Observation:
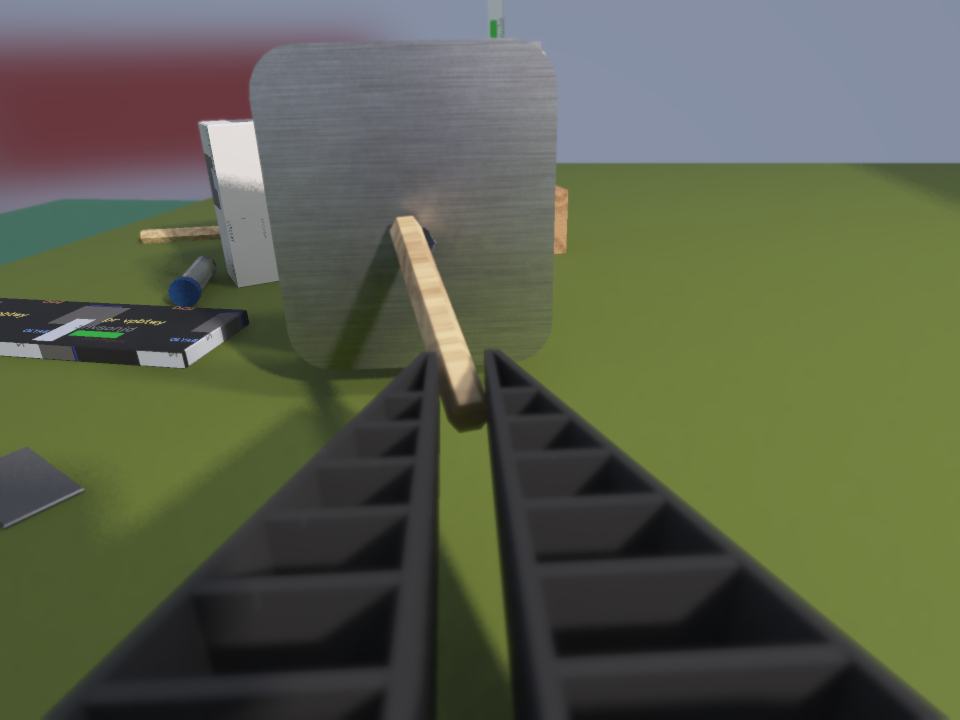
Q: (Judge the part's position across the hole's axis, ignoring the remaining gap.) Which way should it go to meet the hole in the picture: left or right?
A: Right
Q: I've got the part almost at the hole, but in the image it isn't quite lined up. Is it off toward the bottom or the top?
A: top
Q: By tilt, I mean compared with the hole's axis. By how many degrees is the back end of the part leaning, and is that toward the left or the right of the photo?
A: 12°, toward the right.
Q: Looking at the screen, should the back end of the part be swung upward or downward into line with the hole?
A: upward
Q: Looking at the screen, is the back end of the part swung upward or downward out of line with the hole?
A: downward
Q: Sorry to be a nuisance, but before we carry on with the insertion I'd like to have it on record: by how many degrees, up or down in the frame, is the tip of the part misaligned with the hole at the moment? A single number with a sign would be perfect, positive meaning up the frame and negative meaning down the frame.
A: +16°
